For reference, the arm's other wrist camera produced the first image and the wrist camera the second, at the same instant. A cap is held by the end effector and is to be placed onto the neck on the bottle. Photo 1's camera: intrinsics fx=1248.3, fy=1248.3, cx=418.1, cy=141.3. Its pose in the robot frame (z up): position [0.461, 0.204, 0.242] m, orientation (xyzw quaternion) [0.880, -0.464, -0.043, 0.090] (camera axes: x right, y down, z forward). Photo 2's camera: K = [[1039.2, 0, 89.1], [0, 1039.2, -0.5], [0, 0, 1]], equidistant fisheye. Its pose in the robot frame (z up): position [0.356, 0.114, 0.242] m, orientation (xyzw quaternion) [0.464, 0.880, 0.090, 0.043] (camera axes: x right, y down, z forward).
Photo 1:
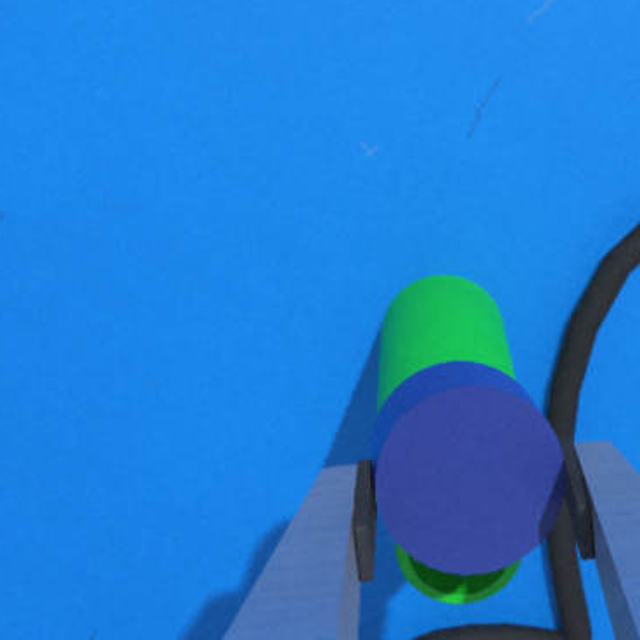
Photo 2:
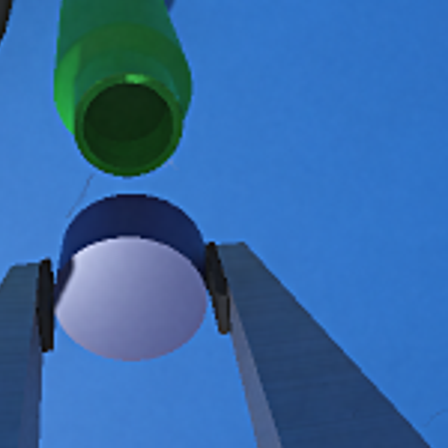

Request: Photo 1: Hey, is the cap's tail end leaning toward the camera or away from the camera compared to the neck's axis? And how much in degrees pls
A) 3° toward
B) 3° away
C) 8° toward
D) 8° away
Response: C
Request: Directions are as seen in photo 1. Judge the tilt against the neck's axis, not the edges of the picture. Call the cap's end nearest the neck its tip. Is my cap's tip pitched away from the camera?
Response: Yes.
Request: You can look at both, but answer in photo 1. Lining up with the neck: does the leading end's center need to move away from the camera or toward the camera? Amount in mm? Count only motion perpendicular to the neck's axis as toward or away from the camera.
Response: 18.2 mm away
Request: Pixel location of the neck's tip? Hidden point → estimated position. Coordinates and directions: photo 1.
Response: (459, 547)
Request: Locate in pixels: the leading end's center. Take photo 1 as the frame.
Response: (458, 447)
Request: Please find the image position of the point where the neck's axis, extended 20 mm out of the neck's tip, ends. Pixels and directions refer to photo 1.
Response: (466, 634)
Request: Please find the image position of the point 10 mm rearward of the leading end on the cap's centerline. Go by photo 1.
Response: (468, 473)
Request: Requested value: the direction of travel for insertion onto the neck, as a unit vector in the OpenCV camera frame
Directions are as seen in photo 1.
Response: [-0.01, -0.20, 0.98]
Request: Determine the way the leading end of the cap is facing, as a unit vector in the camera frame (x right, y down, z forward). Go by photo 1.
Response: [-0.09, -0.06, 0.99]
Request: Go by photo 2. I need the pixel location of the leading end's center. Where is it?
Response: (133, 254)
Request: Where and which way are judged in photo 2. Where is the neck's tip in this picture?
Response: (128, 126)
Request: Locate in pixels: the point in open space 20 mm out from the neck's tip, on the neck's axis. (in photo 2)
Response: (134, 171)
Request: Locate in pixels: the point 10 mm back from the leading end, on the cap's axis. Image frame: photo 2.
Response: (130, 291)
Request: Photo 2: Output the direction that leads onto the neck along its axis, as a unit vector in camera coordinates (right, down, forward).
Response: [-0.01, -0.20, 0.98]
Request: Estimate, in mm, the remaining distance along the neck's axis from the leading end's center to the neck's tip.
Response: 8.1 mm
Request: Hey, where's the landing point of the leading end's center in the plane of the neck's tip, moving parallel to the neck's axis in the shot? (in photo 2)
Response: (130, 232)
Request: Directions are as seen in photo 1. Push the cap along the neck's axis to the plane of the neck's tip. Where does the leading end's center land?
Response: (455, 420)
